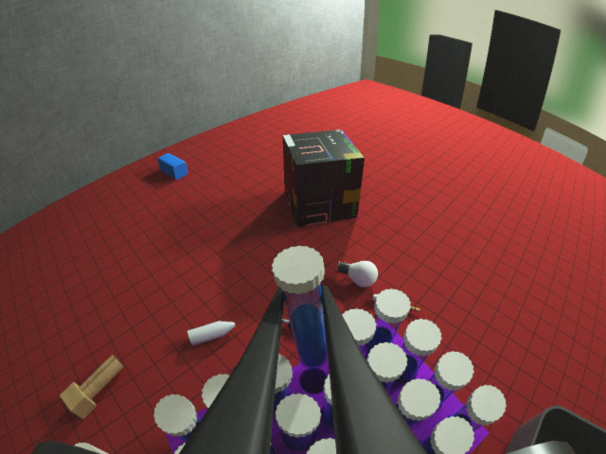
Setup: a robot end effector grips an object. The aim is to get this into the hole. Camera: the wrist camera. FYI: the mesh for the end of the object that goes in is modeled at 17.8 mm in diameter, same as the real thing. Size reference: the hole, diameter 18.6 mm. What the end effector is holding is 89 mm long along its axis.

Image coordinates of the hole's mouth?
(313, 381)

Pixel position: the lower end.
(313, 357)

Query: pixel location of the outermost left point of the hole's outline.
(300, 380)

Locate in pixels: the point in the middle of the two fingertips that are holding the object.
(302, 290)

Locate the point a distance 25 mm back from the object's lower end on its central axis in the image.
(310, 338)

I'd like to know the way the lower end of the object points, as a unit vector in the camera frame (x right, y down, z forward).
[0.10, 0.75, 0.65]

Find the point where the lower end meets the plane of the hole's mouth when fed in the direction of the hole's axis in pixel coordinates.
(312, 370)

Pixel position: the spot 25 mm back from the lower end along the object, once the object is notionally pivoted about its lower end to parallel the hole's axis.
(314, 338)

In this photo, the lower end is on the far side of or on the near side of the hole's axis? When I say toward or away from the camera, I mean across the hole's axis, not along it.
far side

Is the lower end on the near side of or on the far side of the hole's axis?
far side

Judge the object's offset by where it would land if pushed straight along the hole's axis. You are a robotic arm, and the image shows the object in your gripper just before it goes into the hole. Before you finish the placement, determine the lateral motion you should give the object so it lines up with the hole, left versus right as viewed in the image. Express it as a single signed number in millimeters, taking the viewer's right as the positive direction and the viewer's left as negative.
+1 mm

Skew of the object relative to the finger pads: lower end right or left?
right

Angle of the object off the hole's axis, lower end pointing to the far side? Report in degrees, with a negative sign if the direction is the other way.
1

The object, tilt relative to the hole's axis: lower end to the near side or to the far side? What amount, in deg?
1° to the far side

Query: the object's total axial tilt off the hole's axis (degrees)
6
